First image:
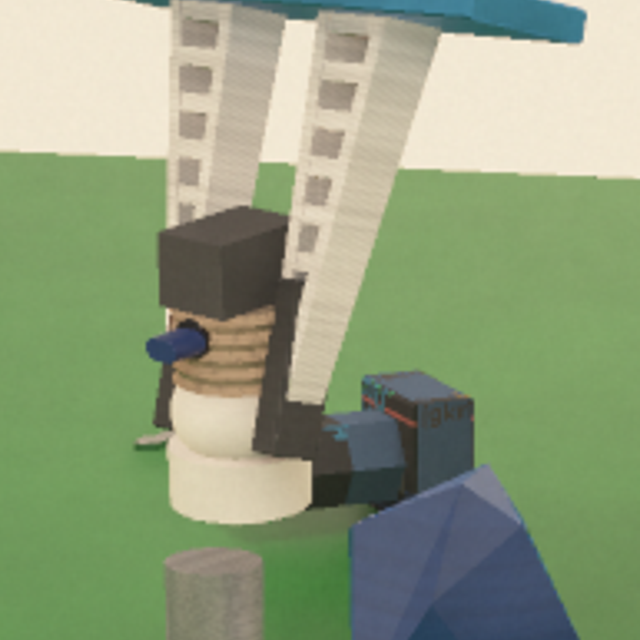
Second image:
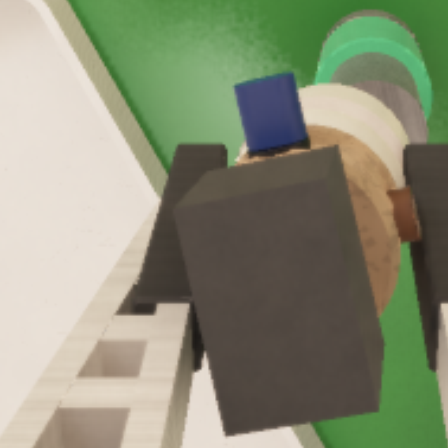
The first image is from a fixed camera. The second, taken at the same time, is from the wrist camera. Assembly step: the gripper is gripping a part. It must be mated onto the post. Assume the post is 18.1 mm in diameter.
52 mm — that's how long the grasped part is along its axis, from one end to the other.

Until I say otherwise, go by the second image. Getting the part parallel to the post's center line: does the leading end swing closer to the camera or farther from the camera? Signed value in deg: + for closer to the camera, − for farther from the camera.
4
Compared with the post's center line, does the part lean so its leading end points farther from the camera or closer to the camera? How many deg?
Farther, 4 deg
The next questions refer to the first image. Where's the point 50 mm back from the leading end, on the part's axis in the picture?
[231, 234]
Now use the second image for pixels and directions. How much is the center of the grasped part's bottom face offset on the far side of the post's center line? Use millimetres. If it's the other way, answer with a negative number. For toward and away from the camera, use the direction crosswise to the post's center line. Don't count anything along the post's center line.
2
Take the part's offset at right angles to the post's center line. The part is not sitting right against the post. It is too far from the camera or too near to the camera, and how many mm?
Too far from the camera, by 2 mm.
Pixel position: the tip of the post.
[374, 132]
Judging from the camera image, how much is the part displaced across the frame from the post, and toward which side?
7 mm toward the left
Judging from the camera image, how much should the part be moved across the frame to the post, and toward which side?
7 mm toward the right
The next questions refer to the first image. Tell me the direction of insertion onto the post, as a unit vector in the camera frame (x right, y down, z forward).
[-0.01, 0.95, 0.30]
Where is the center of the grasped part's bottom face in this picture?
[241, 500]
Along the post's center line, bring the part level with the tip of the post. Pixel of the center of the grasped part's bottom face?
[242, 567]
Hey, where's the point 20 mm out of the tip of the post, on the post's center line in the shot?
[211, 455]
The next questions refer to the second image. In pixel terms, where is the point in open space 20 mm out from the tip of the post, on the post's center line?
[375, 172]
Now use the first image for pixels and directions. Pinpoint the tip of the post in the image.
[213, 561]
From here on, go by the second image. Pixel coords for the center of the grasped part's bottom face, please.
[330, 166]
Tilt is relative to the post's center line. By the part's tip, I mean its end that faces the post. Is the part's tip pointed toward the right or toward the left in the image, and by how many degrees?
Toward the right, 4°
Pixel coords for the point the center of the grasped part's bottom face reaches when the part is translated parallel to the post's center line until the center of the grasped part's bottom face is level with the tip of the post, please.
[333, 141]
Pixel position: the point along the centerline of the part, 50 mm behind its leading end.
[277, 301]
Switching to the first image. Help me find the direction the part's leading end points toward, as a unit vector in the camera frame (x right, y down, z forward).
[0.00, 0.92, 0.39]
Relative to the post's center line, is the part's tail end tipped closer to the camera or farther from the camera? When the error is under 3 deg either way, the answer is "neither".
Closer
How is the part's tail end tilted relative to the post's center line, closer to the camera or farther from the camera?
Closer
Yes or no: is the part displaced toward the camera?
Yes
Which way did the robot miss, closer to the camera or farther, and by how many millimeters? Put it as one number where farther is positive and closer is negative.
-5 mm
